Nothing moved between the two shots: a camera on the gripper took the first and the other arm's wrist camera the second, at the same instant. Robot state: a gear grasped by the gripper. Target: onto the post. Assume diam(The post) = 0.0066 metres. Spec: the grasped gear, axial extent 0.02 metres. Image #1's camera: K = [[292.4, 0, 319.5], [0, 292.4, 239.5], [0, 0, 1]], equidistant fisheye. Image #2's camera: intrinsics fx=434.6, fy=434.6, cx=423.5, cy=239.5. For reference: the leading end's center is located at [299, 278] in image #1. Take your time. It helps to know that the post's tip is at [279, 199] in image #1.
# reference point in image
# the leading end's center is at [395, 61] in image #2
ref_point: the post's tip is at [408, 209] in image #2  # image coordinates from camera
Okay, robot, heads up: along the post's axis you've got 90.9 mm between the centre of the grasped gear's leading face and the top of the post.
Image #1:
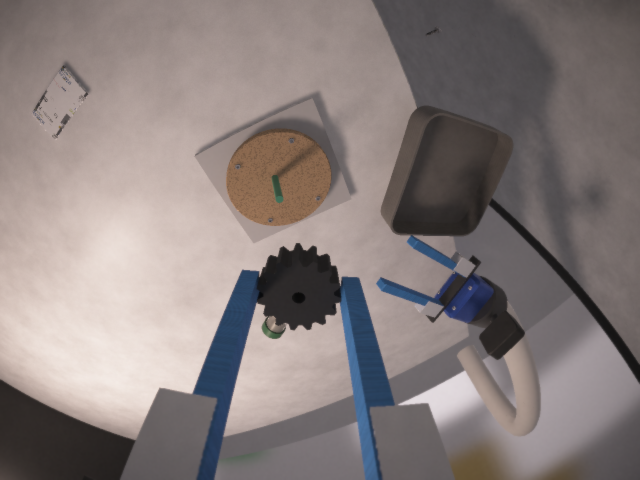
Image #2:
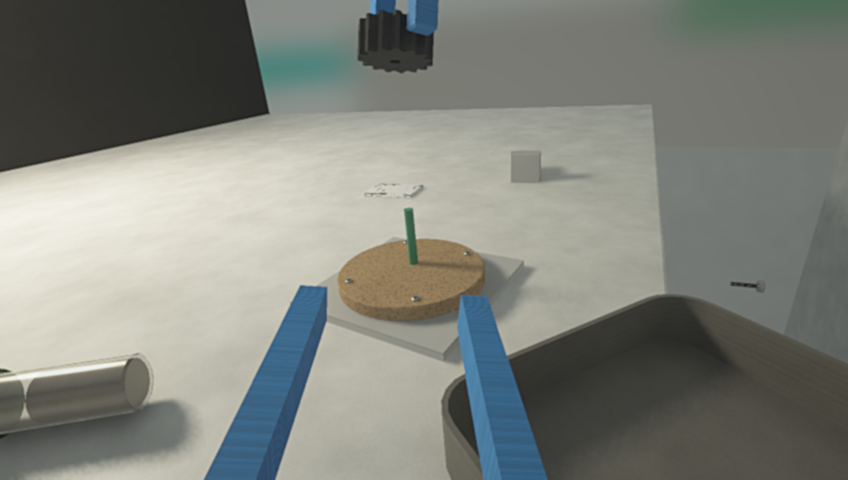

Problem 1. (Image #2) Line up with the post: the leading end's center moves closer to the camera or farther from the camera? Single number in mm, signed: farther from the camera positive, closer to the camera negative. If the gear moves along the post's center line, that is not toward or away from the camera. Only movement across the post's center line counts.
0.4
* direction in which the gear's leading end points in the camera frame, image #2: [-0.04, 1.00, 0.08]
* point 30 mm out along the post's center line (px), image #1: [284, 220]
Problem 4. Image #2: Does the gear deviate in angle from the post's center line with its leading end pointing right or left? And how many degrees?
8° left
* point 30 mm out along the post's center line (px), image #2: [403, 164]
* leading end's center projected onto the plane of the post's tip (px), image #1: [280, 198]
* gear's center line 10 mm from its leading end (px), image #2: [396, 44]
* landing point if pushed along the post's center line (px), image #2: [410, 209]
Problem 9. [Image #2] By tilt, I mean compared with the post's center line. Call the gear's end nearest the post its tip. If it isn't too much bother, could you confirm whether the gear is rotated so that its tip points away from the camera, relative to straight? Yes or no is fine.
No
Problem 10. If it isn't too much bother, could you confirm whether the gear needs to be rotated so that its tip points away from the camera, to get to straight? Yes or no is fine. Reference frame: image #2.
Yes
